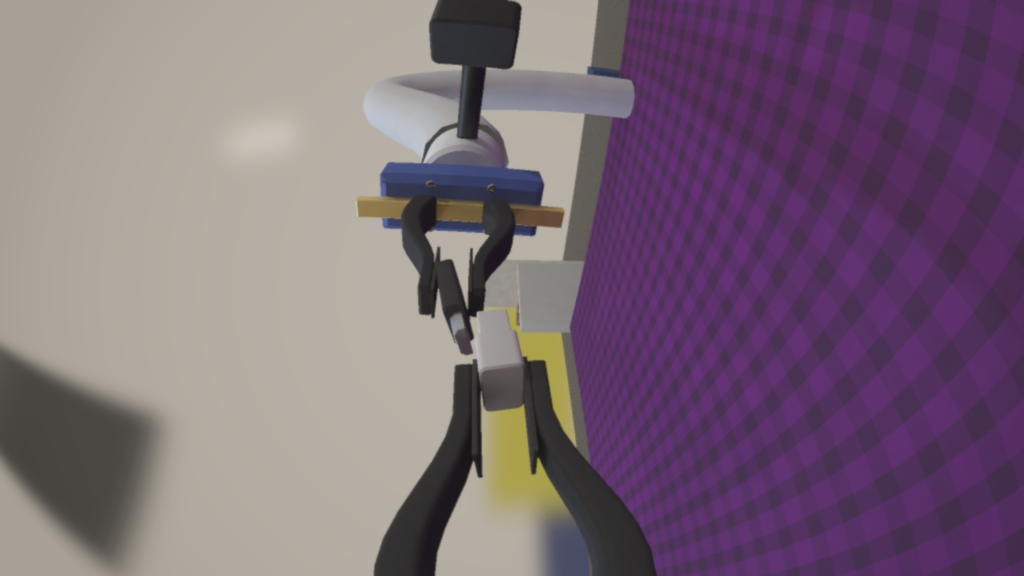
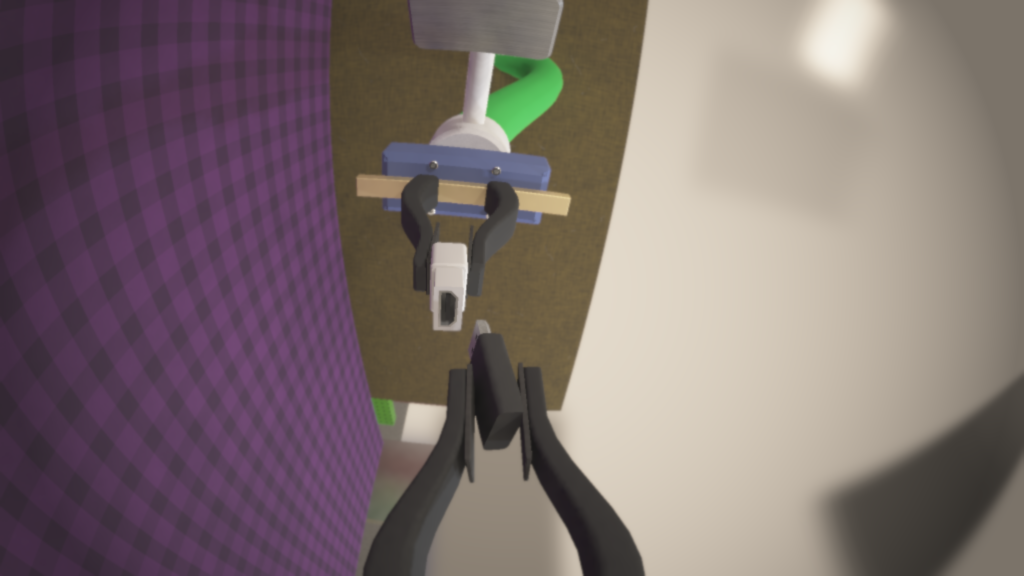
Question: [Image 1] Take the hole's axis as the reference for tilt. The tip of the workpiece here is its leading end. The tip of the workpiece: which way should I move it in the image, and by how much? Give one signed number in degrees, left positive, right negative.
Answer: 6°
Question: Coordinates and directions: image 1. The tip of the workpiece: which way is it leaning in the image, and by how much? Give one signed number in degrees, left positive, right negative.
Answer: -6°
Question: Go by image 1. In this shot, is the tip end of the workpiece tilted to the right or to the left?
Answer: It's tilted to the right.
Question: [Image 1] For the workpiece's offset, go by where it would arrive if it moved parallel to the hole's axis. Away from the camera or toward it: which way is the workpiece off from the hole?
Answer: away
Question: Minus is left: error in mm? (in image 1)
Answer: -10.6 mm
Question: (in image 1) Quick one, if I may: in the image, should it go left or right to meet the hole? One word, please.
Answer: right
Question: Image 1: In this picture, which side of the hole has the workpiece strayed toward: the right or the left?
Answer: It has strayed toward the left.
